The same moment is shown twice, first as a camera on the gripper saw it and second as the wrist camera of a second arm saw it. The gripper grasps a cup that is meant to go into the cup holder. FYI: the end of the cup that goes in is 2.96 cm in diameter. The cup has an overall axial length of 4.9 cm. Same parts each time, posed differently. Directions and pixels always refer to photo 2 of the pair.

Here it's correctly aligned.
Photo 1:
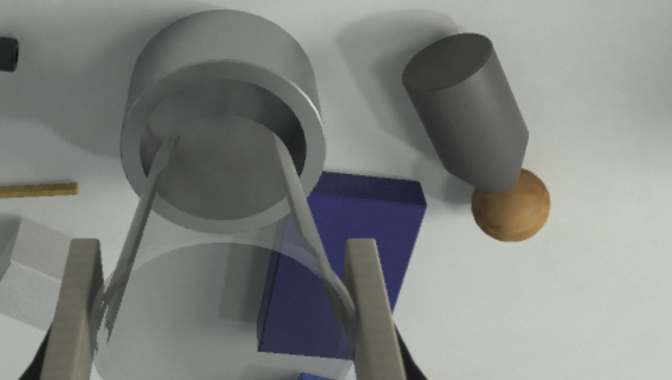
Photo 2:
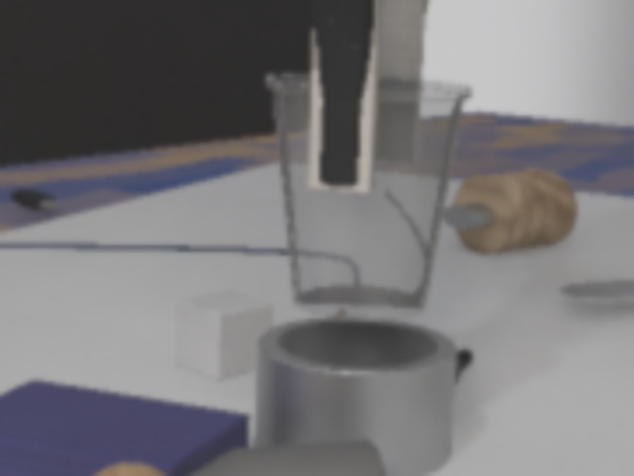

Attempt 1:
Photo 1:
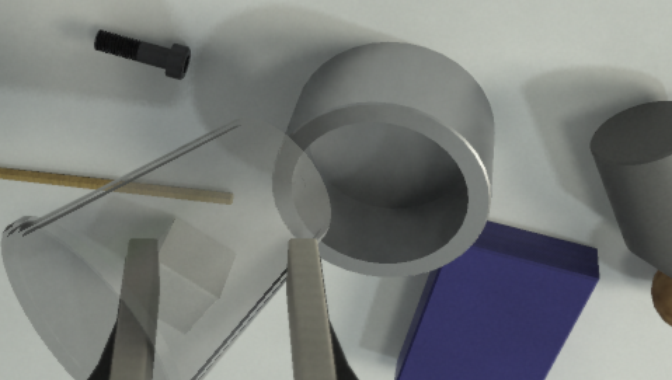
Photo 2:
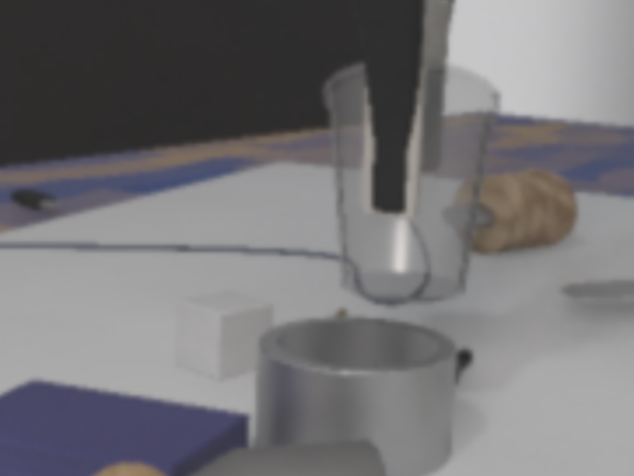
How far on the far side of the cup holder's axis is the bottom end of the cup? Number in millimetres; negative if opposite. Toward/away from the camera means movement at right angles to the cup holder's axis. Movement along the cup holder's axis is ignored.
19
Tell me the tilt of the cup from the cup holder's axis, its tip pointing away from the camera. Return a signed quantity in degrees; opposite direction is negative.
-28
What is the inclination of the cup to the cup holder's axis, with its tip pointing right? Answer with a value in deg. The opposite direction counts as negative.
0
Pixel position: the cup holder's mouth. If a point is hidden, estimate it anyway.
(358, 342)
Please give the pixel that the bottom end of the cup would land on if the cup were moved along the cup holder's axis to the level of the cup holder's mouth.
(401, 322)
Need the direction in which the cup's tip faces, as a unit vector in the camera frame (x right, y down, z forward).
[-0.04, 0.95, -0.29]
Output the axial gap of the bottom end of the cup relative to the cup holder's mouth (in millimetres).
9 mm
